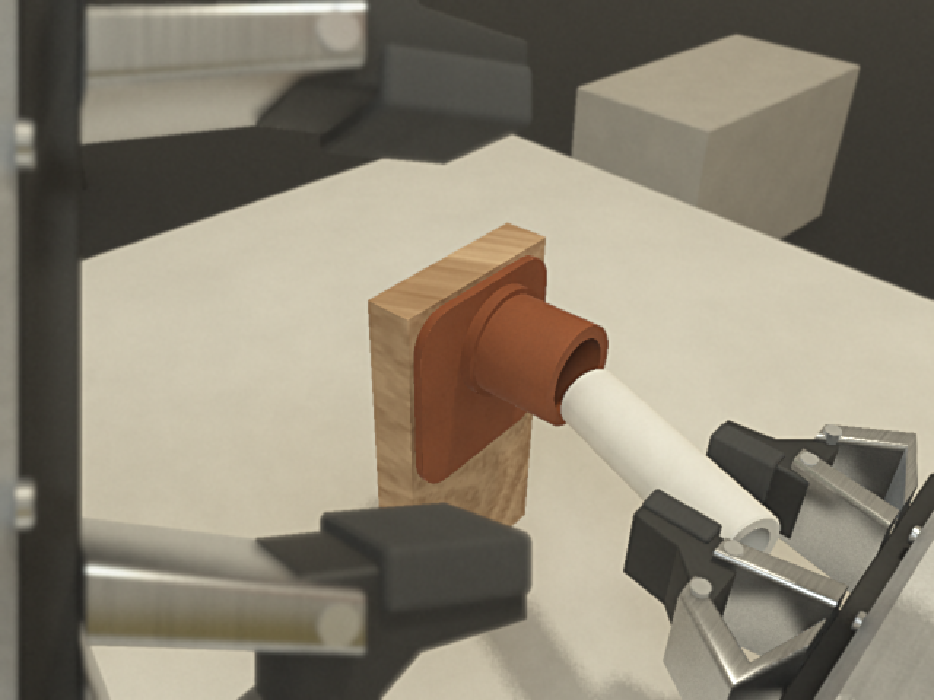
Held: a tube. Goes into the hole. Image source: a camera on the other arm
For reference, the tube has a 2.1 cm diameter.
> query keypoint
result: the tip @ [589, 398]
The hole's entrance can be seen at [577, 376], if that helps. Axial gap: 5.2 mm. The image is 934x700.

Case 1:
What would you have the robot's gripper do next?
Swing the tube's tail end 13° up in the image and 19° farther from the camera, pivoting on its tip. Shift the tube 4.7 mm up in the image and 3.6 mm closer to the camera. Then slide it straight in.

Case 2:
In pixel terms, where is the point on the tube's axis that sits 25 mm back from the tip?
[637, 444]

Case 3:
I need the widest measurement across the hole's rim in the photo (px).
82

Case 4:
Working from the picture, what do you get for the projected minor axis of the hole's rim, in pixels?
34

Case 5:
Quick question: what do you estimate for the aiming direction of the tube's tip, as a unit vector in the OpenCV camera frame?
[-0.46, -0.49, 0.74]

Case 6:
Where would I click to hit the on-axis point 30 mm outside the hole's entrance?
[662, 416]

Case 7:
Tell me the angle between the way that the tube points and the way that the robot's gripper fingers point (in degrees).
21
